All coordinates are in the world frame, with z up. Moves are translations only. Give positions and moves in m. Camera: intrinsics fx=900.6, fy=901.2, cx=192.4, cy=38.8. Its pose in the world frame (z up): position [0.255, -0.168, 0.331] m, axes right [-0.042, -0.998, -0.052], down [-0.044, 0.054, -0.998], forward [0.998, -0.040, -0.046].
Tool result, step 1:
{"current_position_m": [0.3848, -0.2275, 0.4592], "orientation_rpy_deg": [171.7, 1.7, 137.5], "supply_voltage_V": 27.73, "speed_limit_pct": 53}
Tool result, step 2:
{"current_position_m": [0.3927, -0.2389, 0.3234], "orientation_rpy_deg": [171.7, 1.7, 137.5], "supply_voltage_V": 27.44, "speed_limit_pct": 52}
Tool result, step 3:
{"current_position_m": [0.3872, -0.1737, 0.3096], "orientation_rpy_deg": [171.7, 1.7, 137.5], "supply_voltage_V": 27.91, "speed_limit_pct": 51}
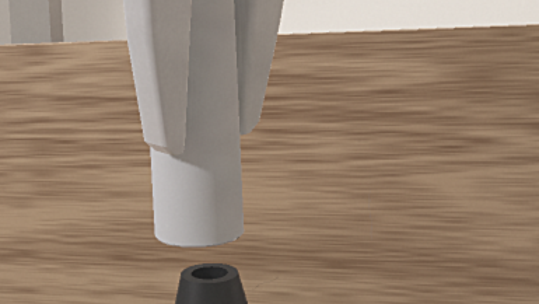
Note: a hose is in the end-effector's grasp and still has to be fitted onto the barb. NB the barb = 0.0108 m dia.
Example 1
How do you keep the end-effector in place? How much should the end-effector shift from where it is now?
[0.0000, 0.0000, 0.0000]

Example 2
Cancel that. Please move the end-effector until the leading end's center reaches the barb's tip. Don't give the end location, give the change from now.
[-0.0040, -0.0010, -0.0048]

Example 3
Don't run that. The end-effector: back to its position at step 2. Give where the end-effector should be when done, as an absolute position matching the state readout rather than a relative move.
[0.3927, -0.2389, 0.3234]
